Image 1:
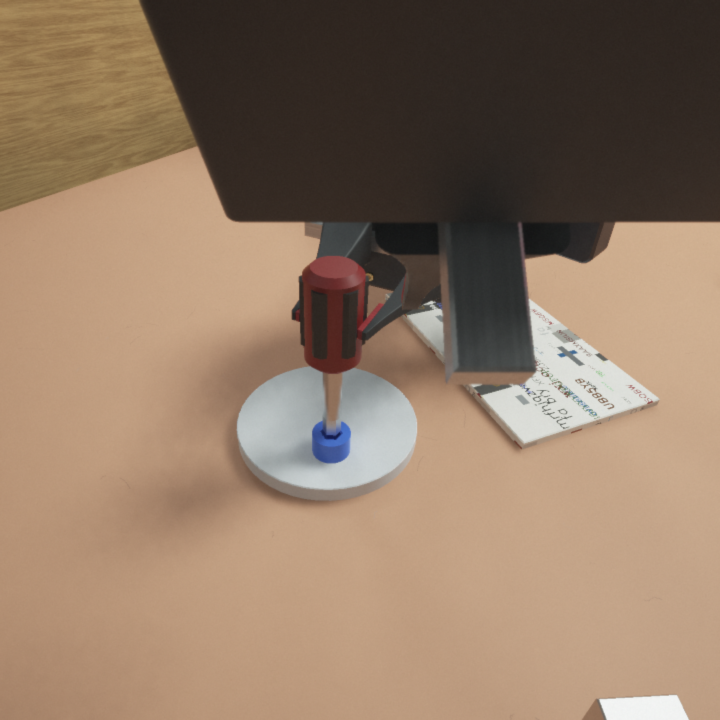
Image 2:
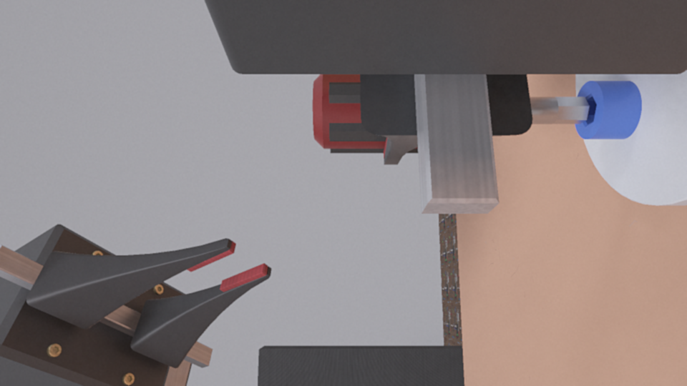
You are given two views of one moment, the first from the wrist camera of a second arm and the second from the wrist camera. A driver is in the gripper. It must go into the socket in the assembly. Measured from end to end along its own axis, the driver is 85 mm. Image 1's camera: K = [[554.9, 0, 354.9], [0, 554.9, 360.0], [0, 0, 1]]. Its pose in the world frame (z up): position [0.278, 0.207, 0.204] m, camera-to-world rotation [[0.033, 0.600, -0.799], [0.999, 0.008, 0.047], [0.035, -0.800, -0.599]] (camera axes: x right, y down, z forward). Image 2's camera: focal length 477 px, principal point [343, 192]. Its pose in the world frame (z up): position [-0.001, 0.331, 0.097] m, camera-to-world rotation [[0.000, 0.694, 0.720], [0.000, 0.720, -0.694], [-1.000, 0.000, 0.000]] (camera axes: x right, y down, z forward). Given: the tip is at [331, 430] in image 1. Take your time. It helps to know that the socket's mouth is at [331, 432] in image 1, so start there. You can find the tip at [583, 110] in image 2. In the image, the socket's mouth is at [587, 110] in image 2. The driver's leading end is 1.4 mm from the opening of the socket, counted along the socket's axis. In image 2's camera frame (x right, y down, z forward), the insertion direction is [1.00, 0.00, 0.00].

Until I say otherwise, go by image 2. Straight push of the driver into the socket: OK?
Yes. It's lined up and straight, so push it straight in.
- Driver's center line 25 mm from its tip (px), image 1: [332, 389]
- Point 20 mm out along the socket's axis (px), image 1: [331, 400]
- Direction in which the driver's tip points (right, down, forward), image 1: [-0.04, 0.80, 0.60]
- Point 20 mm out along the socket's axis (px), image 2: [524, 110]
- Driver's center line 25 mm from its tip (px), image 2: [504, 110]
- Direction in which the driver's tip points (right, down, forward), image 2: [1.00, 0.00, 0.00]
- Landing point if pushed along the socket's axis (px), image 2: [588, 110]
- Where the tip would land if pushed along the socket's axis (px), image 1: [331, 432]
